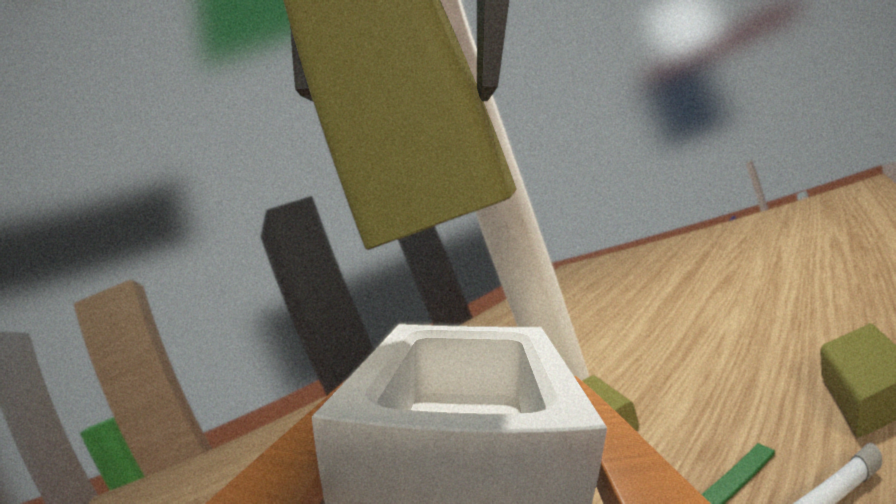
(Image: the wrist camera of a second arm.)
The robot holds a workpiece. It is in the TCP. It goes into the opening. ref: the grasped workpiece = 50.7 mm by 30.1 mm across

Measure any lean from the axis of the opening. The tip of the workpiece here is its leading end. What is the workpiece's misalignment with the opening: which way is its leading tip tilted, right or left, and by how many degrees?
Right, 21 degrees
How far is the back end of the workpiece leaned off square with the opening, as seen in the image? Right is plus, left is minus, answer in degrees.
-21°
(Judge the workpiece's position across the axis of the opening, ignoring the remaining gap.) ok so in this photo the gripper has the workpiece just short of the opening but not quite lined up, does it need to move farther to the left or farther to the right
farther to the right
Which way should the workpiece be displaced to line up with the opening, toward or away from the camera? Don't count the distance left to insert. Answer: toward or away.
toward
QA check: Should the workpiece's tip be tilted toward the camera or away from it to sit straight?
The tip should be tilted 6° toward the camera.
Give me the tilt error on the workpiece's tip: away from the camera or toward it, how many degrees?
Away from the camera, 6°
